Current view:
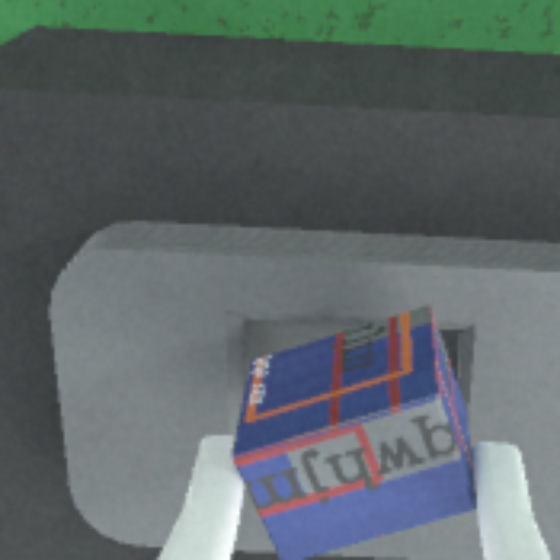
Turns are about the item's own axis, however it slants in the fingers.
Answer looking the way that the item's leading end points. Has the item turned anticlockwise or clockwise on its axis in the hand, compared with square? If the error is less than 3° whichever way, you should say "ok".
Anticlockwise
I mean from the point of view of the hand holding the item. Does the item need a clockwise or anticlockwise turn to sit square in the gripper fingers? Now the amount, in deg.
20.9° clockwise
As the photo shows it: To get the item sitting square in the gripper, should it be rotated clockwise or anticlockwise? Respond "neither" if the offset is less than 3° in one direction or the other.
Clockwise
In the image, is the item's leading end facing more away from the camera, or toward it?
Away
